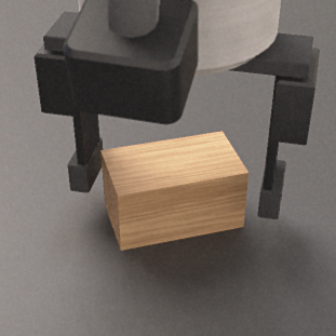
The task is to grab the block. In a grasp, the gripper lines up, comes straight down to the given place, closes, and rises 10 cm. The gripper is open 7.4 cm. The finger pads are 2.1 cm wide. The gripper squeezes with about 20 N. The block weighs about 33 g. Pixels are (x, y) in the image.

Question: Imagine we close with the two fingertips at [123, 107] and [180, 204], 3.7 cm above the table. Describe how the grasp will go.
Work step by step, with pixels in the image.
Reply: Way in: clear.
Between the pads: nothing. They close 0.8 cm short of it.
Answer: The fingers miss it, and close on air.
